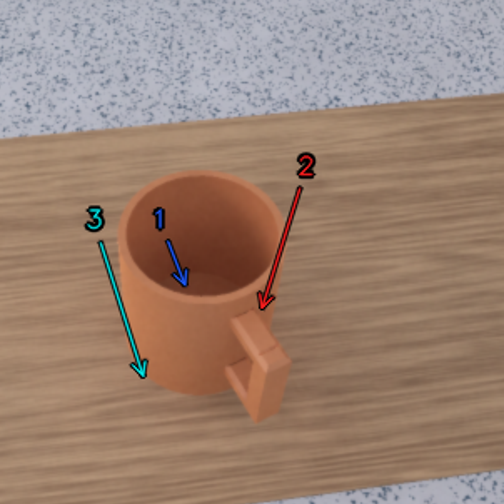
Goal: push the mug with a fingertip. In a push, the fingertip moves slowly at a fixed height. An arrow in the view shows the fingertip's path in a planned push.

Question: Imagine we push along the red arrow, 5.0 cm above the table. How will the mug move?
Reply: It slides, and turns clockwise by about 30° (seen from above).
